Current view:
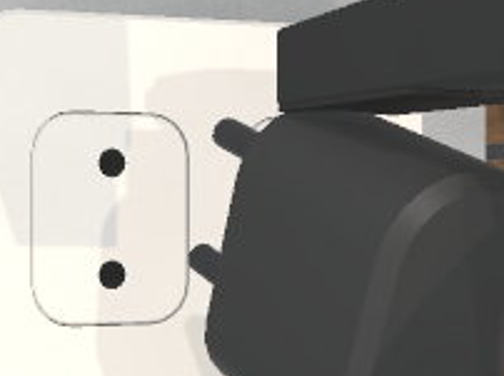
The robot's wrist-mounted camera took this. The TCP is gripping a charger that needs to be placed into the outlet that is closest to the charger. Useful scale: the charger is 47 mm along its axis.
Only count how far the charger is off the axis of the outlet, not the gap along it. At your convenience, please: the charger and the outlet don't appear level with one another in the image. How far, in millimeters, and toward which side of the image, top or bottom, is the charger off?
Toward the top, 3.8 mm
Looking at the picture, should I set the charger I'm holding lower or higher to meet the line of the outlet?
lower
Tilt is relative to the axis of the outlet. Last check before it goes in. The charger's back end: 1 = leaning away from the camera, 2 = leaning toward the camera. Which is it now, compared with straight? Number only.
1
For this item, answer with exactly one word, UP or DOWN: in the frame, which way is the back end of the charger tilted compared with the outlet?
DOWN
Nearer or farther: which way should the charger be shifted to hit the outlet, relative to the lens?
Nearer
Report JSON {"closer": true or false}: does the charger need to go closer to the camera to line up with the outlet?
{"closer": true}
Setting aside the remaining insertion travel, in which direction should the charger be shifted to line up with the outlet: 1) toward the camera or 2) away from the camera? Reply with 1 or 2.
1
